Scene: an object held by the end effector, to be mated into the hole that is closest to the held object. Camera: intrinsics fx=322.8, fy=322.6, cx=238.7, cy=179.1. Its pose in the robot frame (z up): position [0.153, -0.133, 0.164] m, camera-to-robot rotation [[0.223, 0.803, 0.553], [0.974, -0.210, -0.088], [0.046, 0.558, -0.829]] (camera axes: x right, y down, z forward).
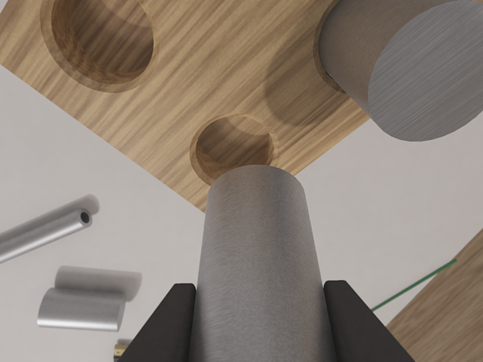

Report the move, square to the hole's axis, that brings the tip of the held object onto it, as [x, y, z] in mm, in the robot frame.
[-0.8, -4.8, 0.0]
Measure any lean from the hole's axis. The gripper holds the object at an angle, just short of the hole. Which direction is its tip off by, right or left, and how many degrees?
Right, 4 degrees
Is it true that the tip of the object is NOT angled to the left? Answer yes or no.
yes
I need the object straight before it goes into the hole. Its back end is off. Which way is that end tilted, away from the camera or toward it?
Away from the camera.
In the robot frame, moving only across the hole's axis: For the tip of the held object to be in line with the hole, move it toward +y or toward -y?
-y
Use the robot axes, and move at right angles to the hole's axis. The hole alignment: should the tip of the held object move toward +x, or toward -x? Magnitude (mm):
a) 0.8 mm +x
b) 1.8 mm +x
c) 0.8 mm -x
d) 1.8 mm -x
c
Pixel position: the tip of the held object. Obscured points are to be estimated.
(256, 201)
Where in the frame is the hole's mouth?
(235, 155)
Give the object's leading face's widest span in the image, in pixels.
98 px
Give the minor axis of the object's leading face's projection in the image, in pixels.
67 px
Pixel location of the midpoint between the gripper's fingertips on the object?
(259, 306)
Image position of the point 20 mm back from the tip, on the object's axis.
(258, 264)
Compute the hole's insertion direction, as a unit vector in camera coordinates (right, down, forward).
[-0.05, -0.56, 0.83]
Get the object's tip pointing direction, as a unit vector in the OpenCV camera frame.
[0.01, -0.68, 0.73]
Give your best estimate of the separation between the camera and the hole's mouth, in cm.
11.3 cm
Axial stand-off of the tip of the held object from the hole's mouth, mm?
27.0 mm
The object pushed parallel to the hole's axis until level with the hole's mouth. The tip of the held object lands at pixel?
(249, 154)
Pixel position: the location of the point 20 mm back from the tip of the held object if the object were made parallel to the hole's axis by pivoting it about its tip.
(263, 255)
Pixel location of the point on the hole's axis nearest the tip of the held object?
(238, 203)
